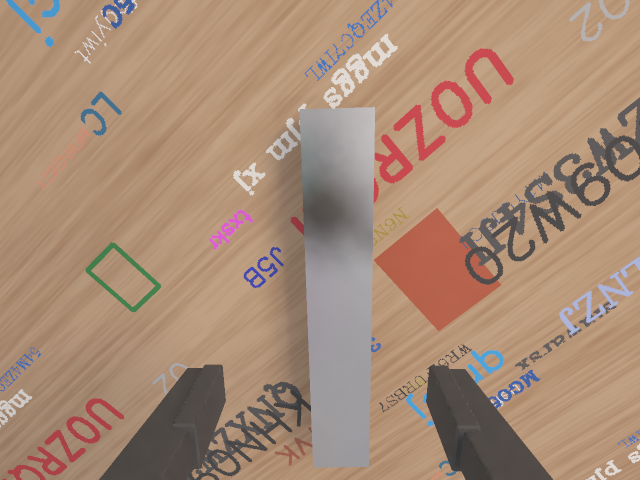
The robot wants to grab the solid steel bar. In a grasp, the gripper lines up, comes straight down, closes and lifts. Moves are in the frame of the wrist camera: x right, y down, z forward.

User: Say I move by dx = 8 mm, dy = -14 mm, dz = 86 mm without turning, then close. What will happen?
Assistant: It's held firmly, and lifts cleanly.

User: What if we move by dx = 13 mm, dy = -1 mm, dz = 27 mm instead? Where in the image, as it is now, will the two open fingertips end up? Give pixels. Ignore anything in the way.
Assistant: (277, 351) and (439, 351)

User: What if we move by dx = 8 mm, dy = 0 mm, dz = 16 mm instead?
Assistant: (260, 363) and (436, 364)

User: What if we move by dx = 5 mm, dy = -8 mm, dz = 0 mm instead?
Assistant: (240, 355) and (442, 356)

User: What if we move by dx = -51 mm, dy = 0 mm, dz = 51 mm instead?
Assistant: (140, 337) and (277, 337)

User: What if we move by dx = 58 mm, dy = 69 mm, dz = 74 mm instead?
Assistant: (376, 460) and (497, 461)

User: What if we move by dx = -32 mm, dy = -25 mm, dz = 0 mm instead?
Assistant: (120, 298) and (321, 299)

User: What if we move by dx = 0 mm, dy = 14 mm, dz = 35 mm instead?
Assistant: (247, 384) and (401, 385)

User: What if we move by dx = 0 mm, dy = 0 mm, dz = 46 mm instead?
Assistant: (253, 340) and (394, 340)
